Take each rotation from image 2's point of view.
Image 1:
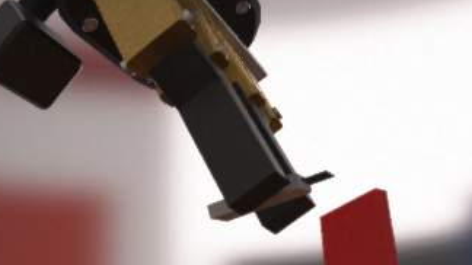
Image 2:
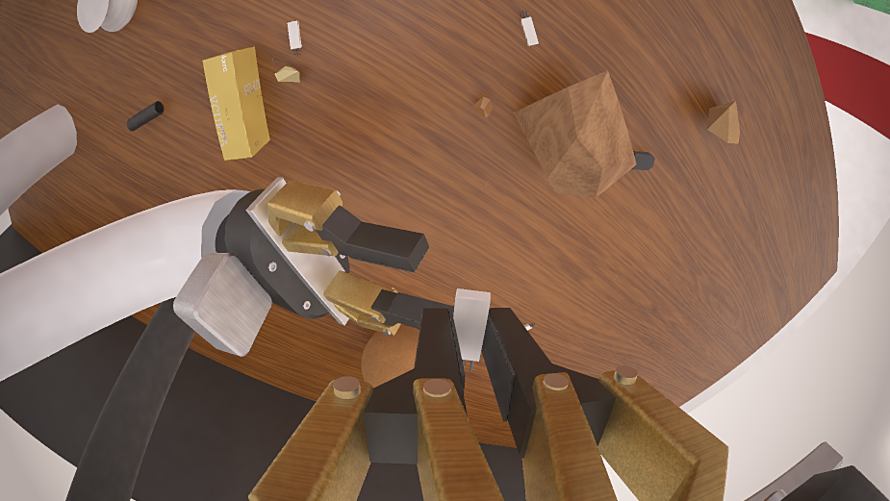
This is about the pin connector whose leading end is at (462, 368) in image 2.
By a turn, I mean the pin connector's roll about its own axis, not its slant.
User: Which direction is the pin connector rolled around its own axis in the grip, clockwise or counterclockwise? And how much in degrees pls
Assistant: clockwise, 11°

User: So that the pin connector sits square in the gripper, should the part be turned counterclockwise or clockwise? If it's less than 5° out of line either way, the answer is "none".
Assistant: counterclockwise
